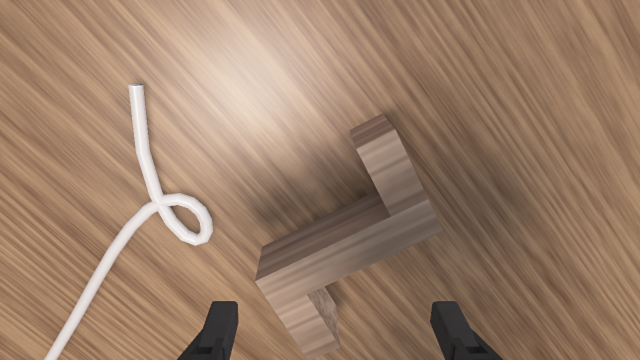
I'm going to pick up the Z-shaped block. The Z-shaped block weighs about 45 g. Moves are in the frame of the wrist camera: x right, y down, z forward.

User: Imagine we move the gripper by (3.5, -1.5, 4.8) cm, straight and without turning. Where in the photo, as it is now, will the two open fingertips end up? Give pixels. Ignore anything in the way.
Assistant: (332, 248) and (478, 248)

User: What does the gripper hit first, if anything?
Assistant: The Z-shaped block

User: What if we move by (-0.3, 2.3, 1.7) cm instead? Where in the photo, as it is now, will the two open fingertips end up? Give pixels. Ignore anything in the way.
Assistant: (238, 357) and (411, 356)

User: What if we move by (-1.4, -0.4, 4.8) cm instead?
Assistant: (228, 271) and (374, 271)
